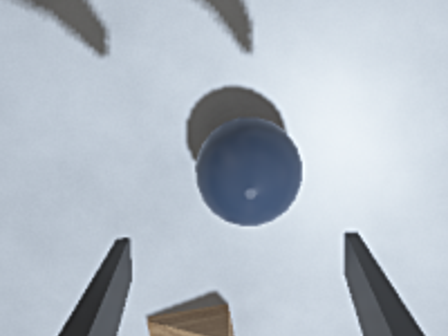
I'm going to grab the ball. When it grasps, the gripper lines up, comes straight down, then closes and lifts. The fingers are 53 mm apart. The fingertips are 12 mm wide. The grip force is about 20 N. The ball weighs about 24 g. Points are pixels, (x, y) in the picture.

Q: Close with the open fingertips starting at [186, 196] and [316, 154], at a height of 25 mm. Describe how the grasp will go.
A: It's held firmly, and lifts cleanly.
